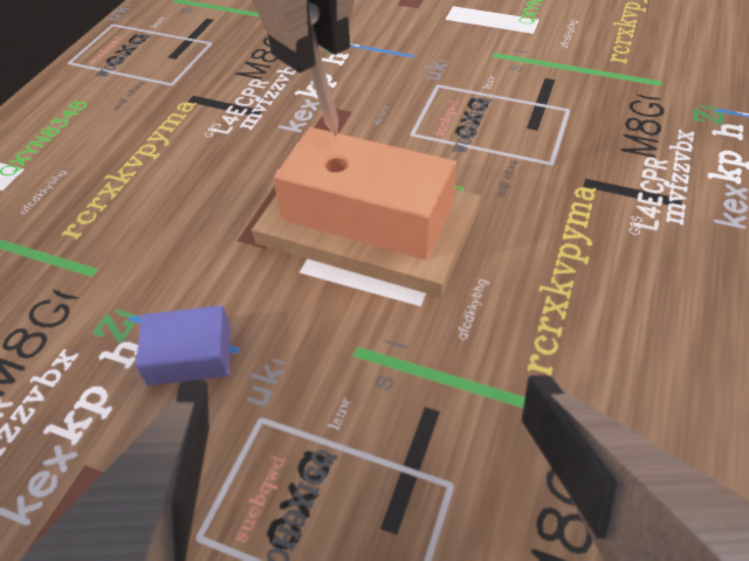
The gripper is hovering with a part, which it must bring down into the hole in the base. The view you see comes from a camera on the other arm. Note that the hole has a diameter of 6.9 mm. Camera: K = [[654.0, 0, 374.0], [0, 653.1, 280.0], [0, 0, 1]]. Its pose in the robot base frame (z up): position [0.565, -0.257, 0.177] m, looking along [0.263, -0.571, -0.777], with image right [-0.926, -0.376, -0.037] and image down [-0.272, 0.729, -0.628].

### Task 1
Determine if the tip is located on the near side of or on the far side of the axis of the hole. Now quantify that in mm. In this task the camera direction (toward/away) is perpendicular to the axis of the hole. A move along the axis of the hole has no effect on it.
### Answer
far side, 0.6 mm
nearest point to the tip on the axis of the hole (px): (333, 137)
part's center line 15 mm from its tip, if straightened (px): (331, 93)
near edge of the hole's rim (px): (337, 170)

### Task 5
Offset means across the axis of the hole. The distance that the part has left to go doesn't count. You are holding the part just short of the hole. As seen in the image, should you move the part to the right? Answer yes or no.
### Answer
No

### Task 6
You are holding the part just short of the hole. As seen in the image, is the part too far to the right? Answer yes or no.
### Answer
Yes
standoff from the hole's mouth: 10.1 mm
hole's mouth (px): (336, 163)

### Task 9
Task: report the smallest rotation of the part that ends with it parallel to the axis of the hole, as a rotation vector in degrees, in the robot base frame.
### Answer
[8, -4, 0]

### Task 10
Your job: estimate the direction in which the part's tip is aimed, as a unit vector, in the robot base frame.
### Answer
[-0.07, -0.14, -0.99]
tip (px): (336, 136)
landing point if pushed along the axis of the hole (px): (338, 162)
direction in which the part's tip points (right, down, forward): [0.16, 0.54, 0.83]

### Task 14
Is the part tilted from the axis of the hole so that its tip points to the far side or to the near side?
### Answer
far side

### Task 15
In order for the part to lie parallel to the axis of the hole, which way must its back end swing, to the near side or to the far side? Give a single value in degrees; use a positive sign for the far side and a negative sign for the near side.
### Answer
5
